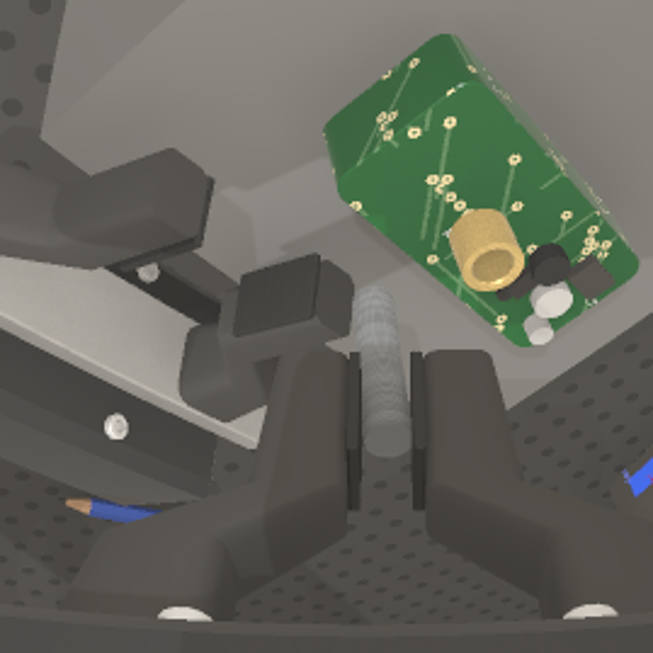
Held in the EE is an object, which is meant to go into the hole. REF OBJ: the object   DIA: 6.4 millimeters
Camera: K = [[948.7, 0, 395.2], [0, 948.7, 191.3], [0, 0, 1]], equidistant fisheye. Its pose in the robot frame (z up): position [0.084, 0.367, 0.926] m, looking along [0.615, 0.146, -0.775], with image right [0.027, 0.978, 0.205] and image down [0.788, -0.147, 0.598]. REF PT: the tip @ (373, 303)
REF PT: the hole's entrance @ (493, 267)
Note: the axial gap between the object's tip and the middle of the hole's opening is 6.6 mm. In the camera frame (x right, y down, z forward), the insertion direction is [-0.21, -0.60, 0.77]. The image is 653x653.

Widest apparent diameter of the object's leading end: 42 px
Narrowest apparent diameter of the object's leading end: 33 px
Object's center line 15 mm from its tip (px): (380, 368)
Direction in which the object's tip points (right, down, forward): [-0.09, -0.51, 0.85]
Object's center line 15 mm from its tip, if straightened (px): (393, 375)
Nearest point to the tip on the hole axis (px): (505, 294)
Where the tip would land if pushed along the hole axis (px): (365, 274)
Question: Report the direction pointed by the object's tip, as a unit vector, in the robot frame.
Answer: [0.12, 0.11, -0.99]
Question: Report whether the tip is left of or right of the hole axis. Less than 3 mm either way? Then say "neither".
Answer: Left
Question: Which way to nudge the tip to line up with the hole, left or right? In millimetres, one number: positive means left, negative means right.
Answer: -20
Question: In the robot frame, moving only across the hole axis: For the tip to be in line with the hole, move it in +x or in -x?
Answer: +x
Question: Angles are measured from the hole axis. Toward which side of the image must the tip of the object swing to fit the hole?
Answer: Left
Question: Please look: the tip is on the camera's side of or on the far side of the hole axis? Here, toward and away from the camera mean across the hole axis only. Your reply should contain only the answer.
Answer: Camera's side
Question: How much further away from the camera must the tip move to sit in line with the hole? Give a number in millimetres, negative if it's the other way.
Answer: 8
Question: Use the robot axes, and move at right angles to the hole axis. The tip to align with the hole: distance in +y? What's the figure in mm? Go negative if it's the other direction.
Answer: 21
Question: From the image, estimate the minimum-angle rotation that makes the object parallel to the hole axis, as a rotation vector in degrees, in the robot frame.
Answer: [-7, 7, 0]
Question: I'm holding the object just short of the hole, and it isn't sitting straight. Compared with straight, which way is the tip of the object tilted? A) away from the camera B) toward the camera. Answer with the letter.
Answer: A
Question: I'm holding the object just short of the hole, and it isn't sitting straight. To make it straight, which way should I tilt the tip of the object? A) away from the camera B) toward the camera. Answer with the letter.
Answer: B
